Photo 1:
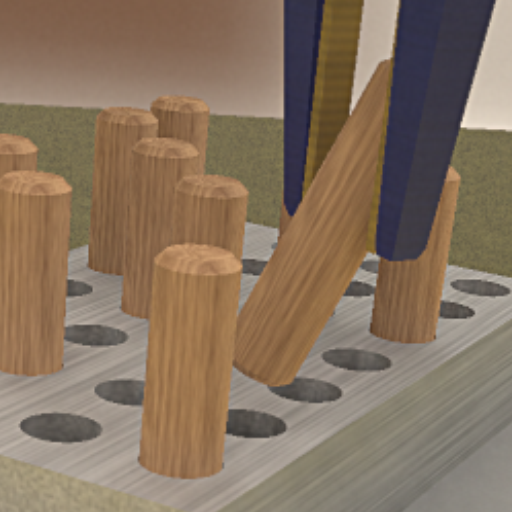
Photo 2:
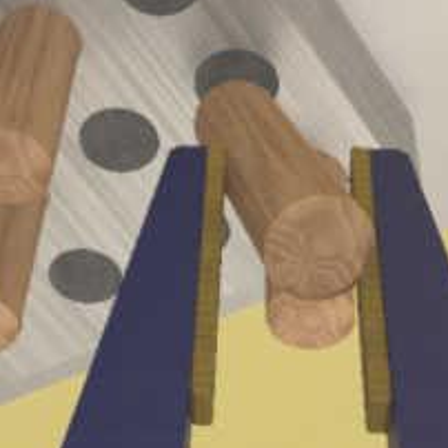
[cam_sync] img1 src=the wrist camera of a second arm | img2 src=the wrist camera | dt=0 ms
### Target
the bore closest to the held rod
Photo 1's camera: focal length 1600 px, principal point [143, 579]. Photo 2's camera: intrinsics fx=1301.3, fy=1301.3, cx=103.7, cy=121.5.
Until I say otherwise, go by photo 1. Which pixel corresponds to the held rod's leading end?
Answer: [253, 369]
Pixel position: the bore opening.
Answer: [247, 423]
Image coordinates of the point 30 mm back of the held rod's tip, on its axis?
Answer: [349, 201]
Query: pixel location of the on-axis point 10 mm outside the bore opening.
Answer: [253, 364]
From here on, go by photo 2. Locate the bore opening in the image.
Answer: [236, 84]
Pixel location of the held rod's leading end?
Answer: [234, 119]
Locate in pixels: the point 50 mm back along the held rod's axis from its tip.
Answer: [321, 250]
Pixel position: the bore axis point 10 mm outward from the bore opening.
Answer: [234, 123]
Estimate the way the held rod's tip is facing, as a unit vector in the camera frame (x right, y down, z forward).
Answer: [-0.09, -0.29, 0.95]
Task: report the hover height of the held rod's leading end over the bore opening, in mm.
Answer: 9.1 mm
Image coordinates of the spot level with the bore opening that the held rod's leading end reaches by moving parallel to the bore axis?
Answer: [236, 84]
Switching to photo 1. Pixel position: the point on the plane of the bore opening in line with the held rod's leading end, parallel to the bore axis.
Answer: [247, 423]
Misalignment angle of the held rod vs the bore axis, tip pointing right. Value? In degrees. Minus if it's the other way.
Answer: -23
